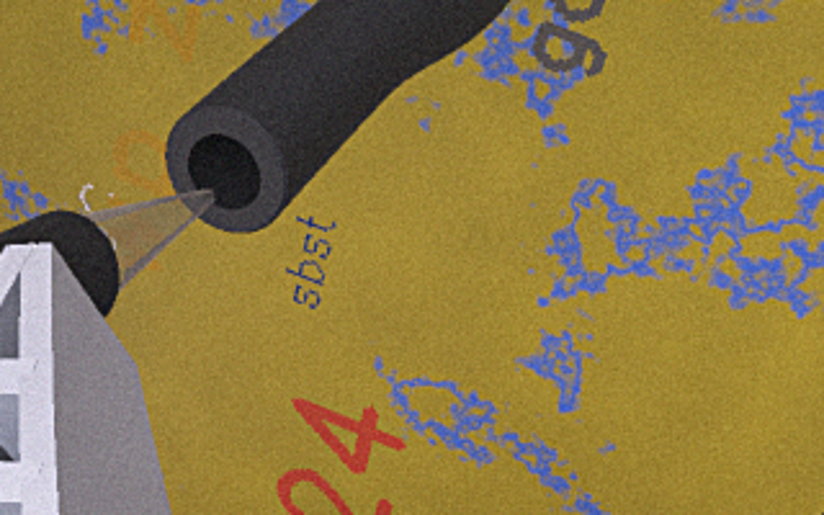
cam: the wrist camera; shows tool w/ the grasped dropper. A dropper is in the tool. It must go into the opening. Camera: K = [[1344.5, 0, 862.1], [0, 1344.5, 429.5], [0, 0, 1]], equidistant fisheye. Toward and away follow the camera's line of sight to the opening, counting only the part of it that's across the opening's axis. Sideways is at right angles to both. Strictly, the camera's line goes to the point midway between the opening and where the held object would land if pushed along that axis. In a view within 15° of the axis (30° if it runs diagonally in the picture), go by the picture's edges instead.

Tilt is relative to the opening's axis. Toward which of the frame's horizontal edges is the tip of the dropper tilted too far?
Toward the bottom edge
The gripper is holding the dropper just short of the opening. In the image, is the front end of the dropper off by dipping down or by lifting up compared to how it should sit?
down
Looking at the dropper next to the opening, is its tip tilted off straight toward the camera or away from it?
Its tip is tilted off away from the camera.
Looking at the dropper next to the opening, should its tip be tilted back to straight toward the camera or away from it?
Its tip should be tilted back toward the camera.
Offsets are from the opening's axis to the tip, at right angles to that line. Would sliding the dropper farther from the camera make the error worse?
No
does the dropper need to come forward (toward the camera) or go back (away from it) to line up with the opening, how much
back, 1.7 mm
